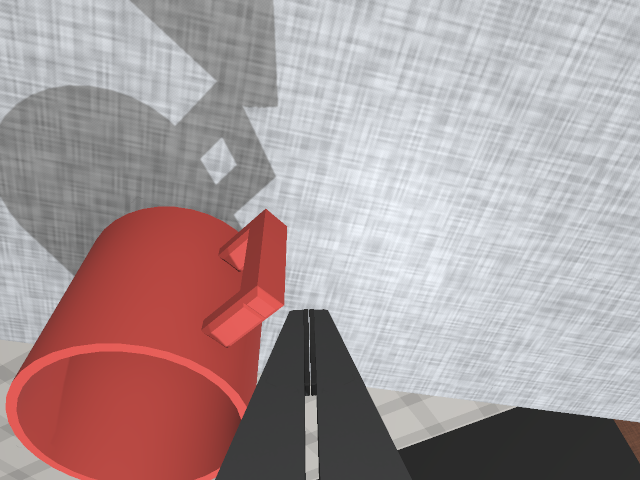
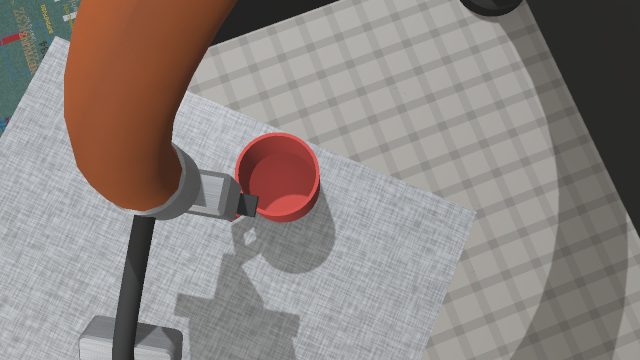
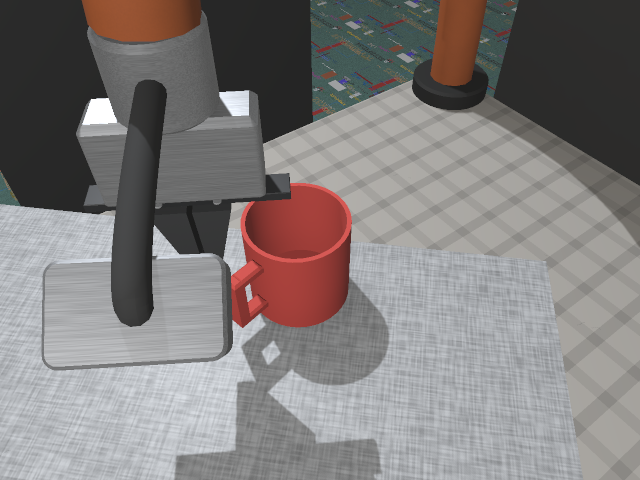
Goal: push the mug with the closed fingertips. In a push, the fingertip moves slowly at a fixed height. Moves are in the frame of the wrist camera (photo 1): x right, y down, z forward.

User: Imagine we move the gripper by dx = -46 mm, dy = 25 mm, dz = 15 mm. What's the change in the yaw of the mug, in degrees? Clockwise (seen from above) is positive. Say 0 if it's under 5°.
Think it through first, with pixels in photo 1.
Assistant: The push goes from (308, 314) to (180, 378).
In photo 1, it goes mostly left.
The center of mass is at (171, 323). Projected to the push's height, it's at (150, 394).
The push's line passes through the center of mass.
Pushing left, through the center of mass, slides it with almost no turn.
Answer: 0
